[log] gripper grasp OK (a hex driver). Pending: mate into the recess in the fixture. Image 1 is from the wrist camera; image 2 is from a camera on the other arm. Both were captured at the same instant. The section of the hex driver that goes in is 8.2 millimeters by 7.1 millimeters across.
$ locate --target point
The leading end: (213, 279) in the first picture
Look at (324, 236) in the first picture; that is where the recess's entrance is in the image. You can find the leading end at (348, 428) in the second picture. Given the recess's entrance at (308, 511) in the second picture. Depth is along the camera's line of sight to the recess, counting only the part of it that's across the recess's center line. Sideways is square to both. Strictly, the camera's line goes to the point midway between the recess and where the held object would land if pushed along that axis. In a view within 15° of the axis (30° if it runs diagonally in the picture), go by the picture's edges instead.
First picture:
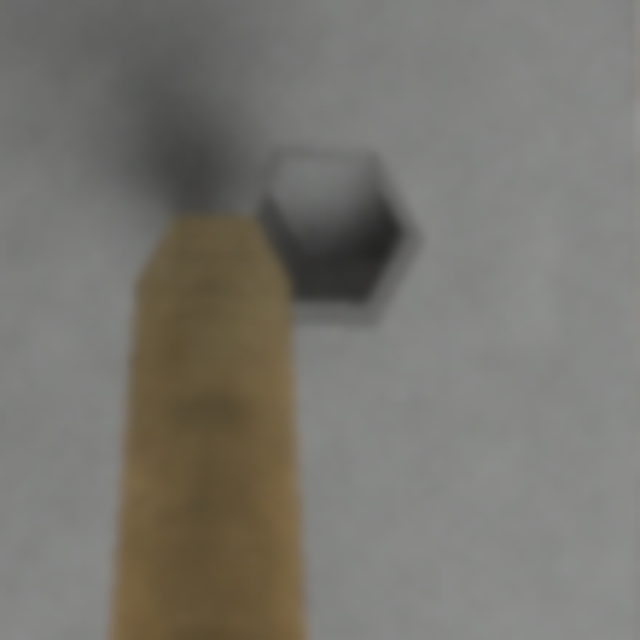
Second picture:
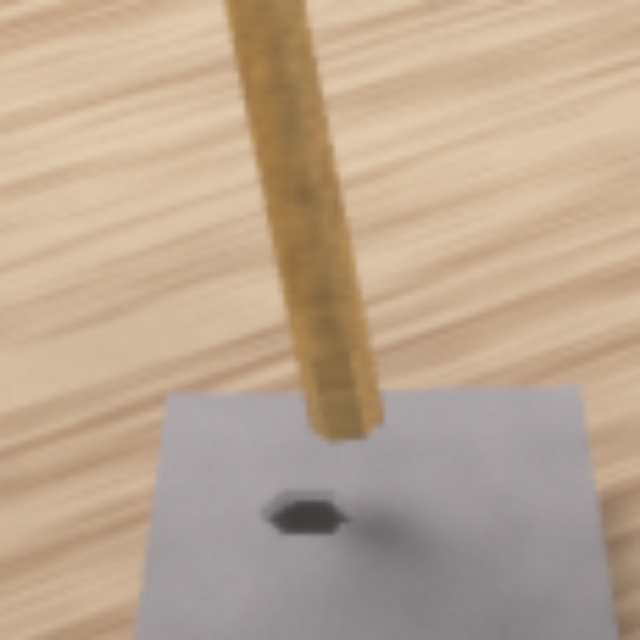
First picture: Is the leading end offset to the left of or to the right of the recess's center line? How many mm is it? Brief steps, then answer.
Leading end at (213, 279), recess at (324, 236)
Gap along the axis ≈ 10.2 mm
Pushed straight in, it lands at (239, 227)
Its miss has a component of 80.7 px left
Scale that way ≈ 18.38 px/mm
Offset = 80.7 / 18.38 = 4.4 mm
=> Left, 4.4 mm

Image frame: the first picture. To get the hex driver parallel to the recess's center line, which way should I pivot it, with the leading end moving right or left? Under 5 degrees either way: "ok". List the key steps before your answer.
Leading end at (213, 279)
30 mm back along its center line: (209, 505)
If it were straight, that would be at (115, 468)
The difference has a component of 101.0 px right
At about 22.64 px/mm, that's 101.0 / 22.64 = 4.5 mm
Its back end leans asin(4.5 / 30) = 9° that way, so its leading end points left
=> Right
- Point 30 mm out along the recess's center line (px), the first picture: (250, 408)
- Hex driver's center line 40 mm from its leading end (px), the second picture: (279, 80)
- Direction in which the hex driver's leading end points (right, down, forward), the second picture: [0.20, 0.94, 0.28]
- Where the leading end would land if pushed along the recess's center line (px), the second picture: (351, 512)

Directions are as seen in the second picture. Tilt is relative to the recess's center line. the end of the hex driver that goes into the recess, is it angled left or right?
right

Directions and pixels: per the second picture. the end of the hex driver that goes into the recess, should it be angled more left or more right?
left
